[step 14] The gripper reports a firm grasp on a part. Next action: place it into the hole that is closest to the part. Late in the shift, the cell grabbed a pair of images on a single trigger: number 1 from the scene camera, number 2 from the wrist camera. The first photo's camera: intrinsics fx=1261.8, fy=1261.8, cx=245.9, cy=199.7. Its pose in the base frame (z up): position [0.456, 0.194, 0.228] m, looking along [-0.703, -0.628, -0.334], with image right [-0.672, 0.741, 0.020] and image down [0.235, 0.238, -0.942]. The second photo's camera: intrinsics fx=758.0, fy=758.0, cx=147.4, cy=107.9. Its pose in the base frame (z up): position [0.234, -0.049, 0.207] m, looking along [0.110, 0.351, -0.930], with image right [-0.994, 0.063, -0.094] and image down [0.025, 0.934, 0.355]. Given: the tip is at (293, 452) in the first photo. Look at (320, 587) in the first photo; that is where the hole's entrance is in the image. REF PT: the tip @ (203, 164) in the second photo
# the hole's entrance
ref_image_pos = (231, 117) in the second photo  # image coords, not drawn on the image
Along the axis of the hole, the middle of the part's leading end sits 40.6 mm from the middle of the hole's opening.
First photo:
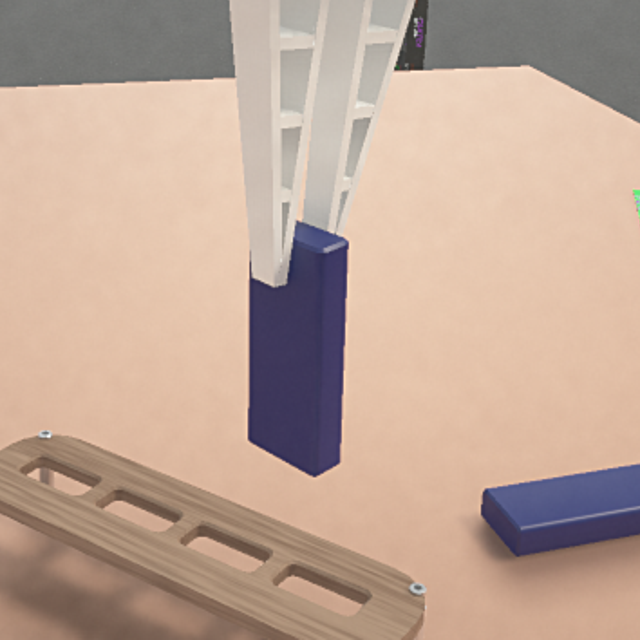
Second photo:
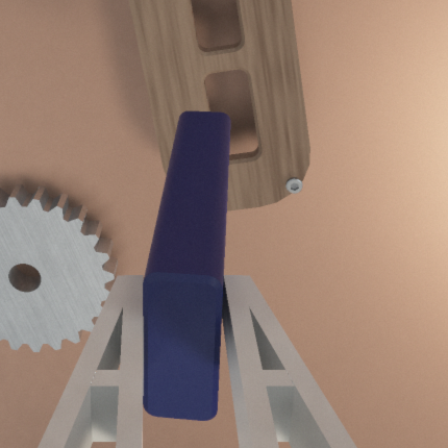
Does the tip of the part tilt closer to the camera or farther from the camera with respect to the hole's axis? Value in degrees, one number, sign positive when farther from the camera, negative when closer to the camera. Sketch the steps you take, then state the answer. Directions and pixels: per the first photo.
If it were straight, the part would be seen about 59° from end-on
It's seen about 58° from end-on
Its tail end leans 59 - 58 = 1° closer to the camera, so its tip points farther from the camera
Answer: 1

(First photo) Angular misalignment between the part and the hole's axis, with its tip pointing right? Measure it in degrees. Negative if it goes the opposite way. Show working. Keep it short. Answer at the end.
Tip at (293, 452)
50 mm back along its center line: (297, 270)
If it were straight, that would be at (300, 269)
The difference has a component of 2.6 px left
At about 4.21 px/mm, that's 2.6 / 4.21 = 0.6 mm
Its tail end leans asin(0.6 / 50) = 1° that way, so its tip points right
Answer: 1

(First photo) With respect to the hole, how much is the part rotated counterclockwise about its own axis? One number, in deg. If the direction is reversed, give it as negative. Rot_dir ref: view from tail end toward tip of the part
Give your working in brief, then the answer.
Across its tip, its midline runs from (261, 435) to (327, 471)
Matched to the hole, that would run from (255, 438) to (332, 467)
So it's rolled about 11° clockwise
Answer: -11

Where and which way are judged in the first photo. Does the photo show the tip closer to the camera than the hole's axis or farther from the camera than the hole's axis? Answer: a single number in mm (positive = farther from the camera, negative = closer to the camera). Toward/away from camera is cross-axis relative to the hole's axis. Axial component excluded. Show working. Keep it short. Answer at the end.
The first photo: tip at (293, 452), hole at (320, 587)
The second photo: tip at (203, 164), hole at (231, 117)
Let g be the gap along the axis, d the offset away from the first photo's camera, and s the offset to the right in the first photo
s ≈ -8.2 mm
In the first photo it looks 31.8 mm out along the axis: 0.8 g + 0.59 d + 0.01 s = 31.8
In the second photo it looks 9.7 mm out along the axis: 0.37 g - 0.58 d + 0.73 s = 9.7
Solving: g = 40.7 mm, d = -1.1 mm
Answer: -1.1
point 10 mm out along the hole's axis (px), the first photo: (321, 554)
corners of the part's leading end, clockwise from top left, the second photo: (182, 112), (227, 114), (223, 213), (181, 210)
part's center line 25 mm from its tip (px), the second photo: (196, 223)
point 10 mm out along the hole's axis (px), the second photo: (232, 132)
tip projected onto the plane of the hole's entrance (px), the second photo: (207, 97)
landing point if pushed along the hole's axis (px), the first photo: (288, 588)

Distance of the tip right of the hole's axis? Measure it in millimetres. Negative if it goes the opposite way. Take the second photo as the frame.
-6.4
